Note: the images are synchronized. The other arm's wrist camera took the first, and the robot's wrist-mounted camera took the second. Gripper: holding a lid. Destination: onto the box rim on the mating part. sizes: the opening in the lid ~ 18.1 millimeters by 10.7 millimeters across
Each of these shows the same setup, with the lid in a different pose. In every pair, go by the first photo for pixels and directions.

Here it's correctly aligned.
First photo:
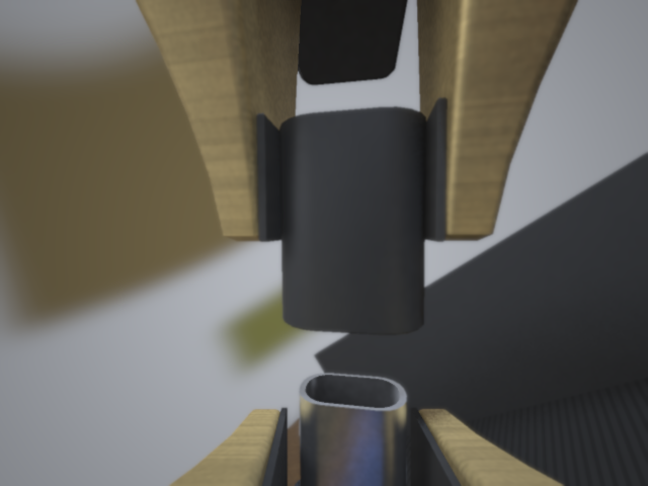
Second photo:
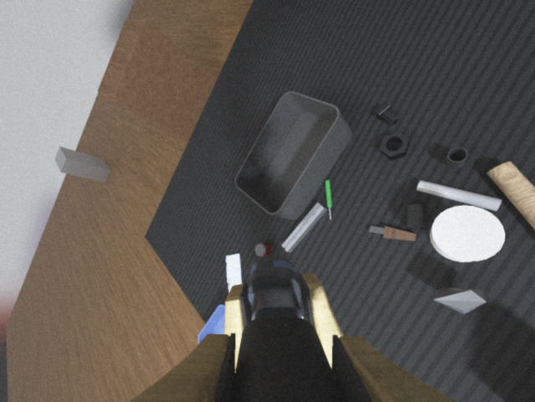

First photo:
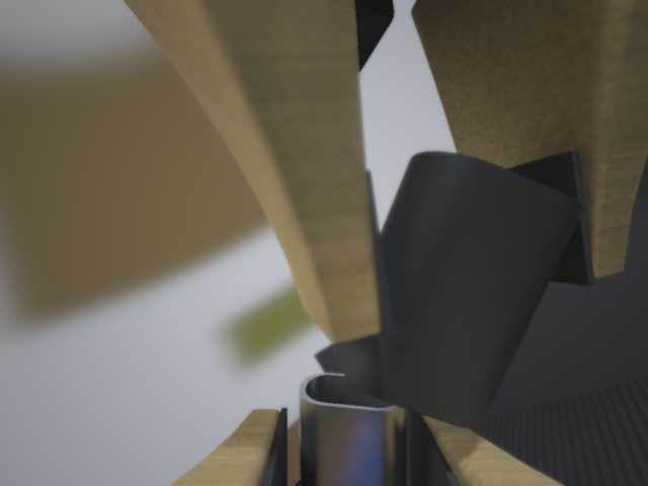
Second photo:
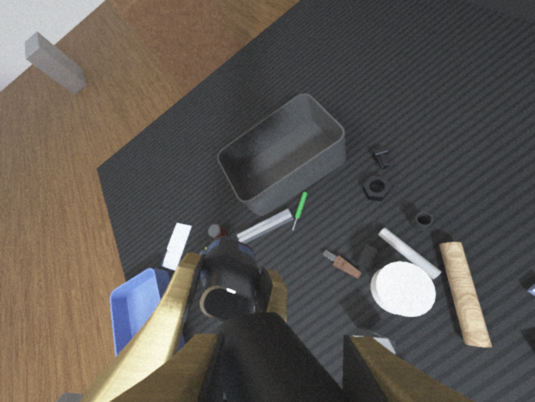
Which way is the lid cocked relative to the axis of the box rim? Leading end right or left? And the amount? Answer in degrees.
22 deg left

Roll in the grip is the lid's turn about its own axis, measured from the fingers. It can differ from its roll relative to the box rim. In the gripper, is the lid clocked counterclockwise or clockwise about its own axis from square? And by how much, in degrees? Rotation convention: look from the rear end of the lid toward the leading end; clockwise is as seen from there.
14 deg clockwise

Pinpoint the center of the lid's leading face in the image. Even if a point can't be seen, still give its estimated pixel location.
(403, 380)

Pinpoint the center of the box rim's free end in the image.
(351, 389)

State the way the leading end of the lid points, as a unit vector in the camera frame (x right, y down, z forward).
[-0.36, 0.93, 0.09]

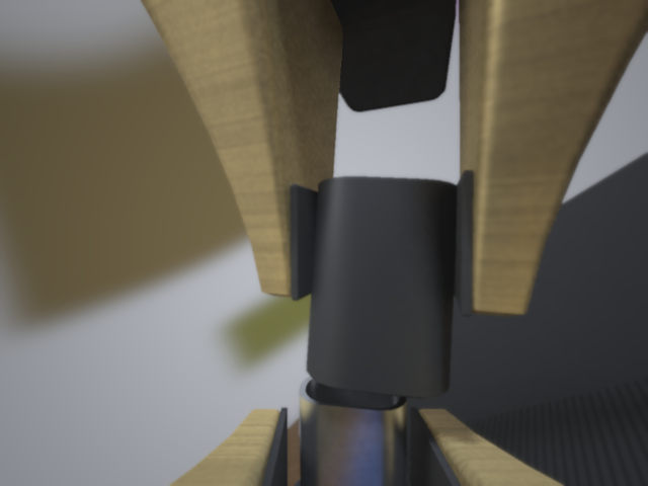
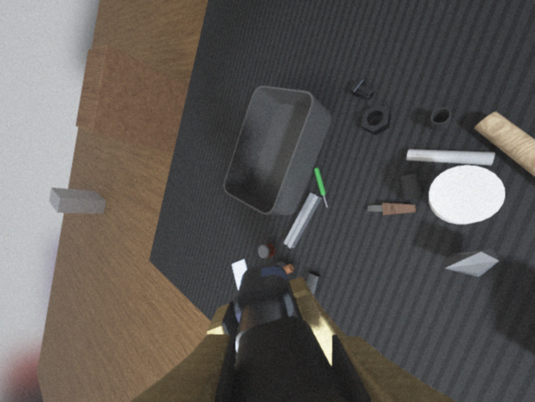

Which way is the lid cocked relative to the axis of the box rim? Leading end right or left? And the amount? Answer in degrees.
3 deg left

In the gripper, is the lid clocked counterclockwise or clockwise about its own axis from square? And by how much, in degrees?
16 deg counterclockwise

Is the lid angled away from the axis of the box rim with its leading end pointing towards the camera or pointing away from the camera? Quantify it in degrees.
5 deg towards

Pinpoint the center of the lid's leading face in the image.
(374, 373)

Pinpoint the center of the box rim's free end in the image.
(351, 389)

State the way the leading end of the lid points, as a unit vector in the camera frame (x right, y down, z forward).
[-0.07, 1.00, -0.04]

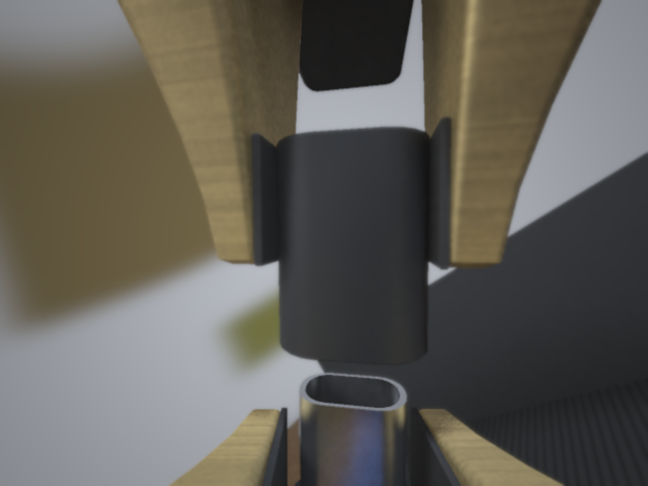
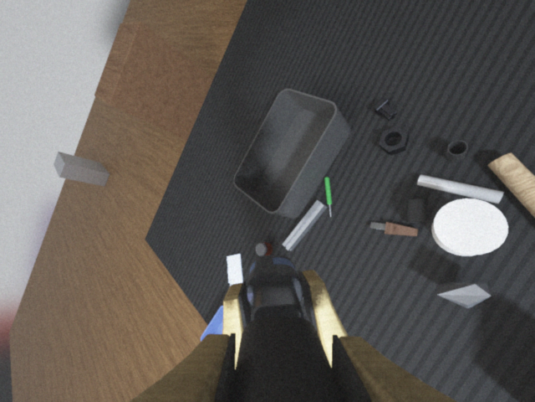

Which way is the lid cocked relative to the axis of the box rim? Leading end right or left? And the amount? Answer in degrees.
0 deg

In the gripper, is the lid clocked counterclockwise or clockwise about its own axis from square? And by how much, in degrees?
2 deg counterclockwise

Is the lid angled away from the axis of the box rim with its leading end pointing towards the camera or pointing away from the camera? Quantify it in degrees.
0 deg

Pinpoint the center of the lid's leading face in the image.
(351, 342)

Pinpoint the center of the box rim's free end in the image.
(351, 389)

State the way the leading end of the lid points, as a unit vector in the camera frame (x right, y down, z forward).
[0.01, 1.00, 0.05]
